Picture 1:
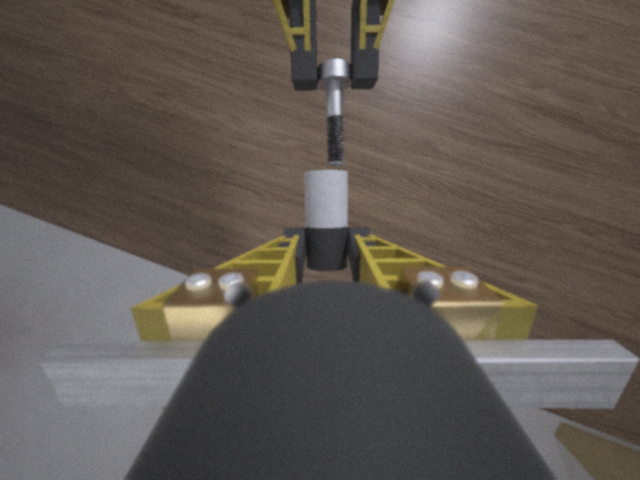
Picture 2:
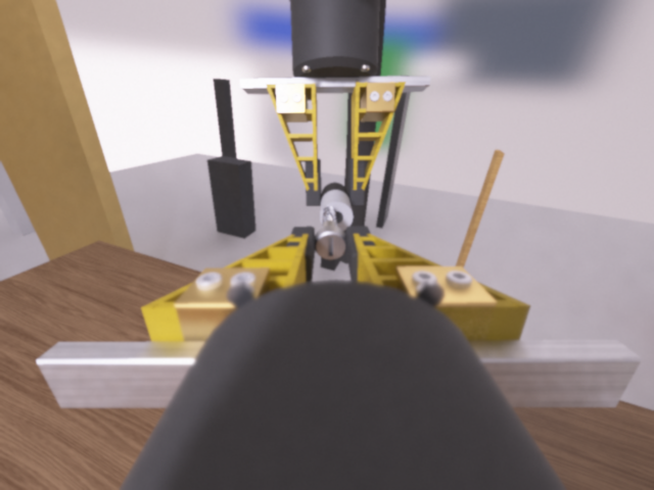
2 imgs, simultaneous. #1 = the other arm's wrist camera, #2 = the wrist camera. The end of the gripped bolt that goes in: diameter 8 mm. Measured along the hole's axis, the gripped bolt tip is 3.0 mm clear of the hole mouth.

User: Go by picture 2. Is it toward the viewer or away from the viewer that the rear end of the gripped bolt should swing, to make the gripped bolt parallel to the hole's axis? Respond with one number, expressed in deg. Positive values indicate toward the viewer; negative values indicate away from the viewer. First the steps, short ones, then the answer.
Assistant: Tip at [329, 211]
30 mm back along its center line: [330, 234]
If it were straight, that would be at [329, 232]
The difference has a component of 2.3 px away from the viewer
At about 1.8 px/mm, that's 2.3 / 1.8 = 1.3 mm
Its rear end leans asin(1.3 / 30) = 2° that way, so its tip points toward the viewer
Answer: 2
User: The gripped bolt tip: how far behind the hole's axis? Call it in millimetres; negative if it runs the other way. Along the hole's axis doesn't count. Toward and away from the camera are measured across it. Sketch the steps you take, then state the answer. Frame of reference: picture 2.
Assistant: Picture 2: tip at [329, 211], hole at [336, 217]
Picture 1: tip at [336, 164], hole at [325, 172]
Let g be the gap along the axis, d the offset away from picture 2's camera, and s the offset to the right in picture 2
s ≈ -4.3 mm
In picture 2 it looks -4.1 mm out along the axis: 0.38 g + 0.93 d + 0.03 s = -4.1
In picture 1 it looks 3.5 mm out along the axis: 0.99 g - 0.1 d + 0.01 s = 3.5
Solving: g = 3.0 mm, d = -5.5 mm
Answer: -5.5
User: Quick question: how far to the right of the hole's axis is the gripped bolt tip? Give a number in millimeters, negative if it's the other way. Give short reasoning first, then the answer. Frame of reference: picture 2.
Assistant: Tip at [329, 211], hole at [336, 217]
Gap along the axis ≈ 3.0 mm
Pushed straight in, it lands at [329, 209]
Its miss has a component of 7.0 px to the left
Scale that way ≈ 1.63 px/mm
Offset = 7.0 / 1.63 = 4.3 mm
Answer: -4.3
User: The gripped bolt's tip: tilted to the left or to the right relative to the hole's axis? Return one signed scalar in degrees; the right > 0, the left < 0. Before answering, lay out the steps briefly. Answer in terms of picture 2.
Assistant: Tip at [329, 211]
30 mm back along its center line: [330, 234]
If it were straight, that would be at [329, 232]
The difference has a component of 0.6 px to the right
At about 1.99 px/mm, that's 0.6 / 1.99 = 0.3 mm
Its rear end leans asin(0.3 / 30) = 1° that way, so its tip points to the left
Answer: -1
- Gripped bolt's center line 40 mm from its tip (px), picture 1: [334, 71]
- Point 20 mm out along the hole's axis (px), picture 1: [325, 128]
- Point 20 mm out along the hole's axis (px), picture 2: [337, 231]
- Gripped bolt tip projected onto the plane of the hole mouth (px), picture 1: [336, 171]
